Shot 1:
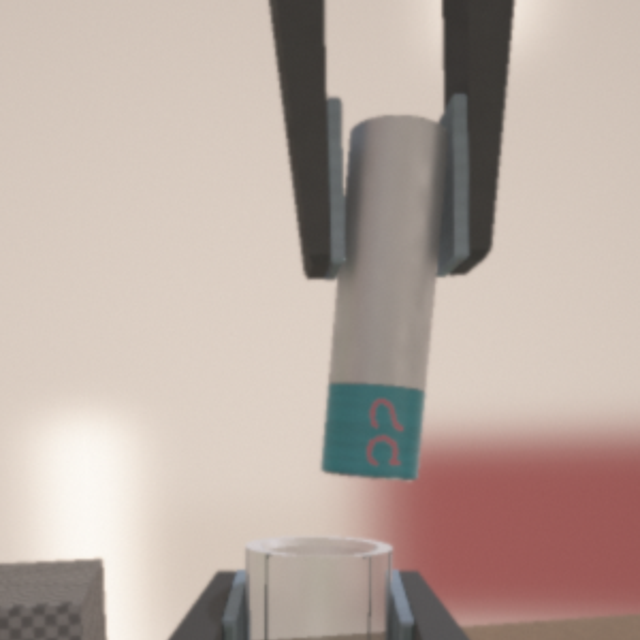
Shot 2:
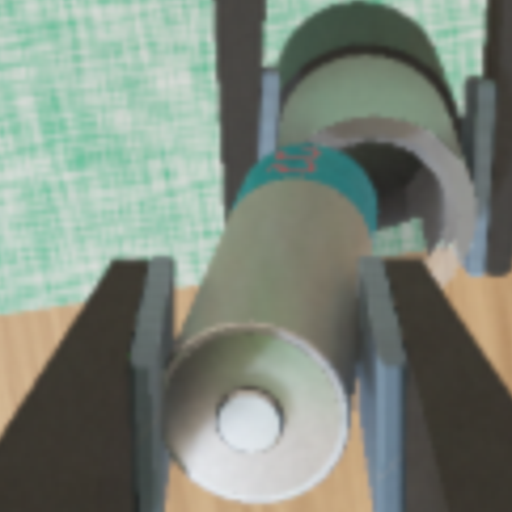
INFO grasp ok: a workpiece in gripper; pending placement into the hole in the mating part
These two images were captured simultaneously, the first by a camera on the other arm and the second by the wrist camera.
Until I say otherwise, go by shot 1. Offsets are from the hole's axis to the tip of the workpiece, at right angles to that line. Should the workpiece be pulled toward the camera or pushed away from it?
pushed
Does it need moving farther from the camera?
Yes.
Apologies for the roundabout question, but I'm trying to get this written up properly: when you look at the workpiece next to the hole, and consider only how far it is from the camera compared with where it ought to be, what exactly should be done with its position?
Move it farther from the camera
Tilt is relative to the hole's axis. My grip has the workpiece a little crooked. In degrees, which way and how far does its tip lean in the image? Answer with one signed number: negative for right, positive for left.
4°
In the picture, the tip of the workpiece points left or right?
left
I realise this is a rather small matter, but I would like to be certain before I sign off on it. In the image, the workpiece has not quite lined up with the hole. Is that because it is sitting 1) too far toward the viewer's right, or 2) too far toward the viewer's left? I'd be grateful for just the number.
1
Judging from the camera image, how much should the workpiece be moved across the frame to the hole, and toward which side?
7.4 mm toward the left
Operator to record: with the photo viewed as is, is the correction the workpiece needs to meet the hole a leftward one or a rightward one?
Leftward
